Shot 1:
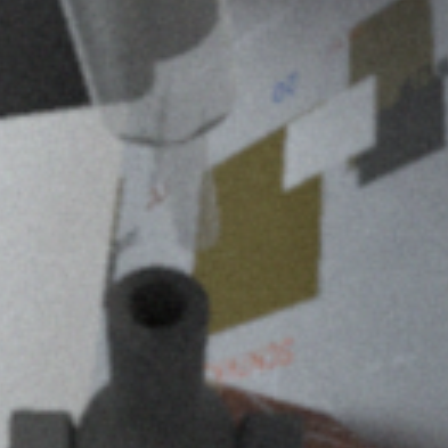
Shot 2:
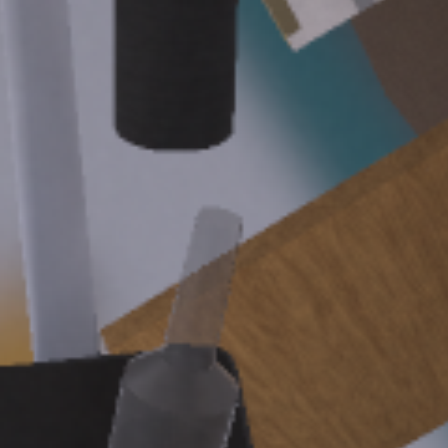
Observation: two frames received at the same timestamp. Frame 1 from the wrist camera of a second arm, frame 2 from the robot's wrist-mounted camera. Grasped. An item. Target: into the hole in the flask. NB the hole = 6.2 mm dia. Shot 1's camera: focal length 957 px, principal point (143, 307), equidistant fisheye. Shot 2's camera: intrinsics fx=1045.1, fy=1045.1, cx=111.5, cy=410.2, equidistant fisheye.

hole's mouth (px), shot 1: (157, 304)
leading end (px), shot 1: (197, 233)
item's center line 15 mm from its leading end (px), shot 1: (173, 124)
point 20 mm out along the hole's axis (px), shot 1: (158, 167)
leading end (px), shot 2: (220, 217)
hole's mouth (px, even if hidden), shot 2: (174, 132)
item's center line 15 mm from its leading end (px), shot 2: (188, 352)
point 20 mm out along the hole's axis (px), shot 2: (170, 319)
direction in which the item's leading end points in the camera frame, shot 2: [0.16, -0.81, -0.56]
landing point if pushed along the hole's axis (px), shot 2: (223, 142)
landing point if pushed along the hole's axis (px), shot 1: (194, 279)
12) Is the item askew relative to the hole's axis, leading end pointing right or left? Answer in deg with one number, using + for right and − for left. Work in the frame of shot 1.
10
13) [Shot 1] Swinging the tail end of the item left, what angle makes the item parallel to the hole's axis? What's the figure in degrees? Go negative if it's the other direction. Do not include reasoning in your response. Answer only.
-10
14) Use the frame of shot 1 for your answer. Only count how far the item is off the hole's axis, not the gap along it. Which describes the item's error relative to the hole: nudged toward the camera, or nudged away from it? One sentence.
It's nudged away from the camera.
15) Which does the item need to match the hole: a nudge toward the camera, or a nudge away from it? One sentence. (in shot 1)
It needs a nudge toward the camera.
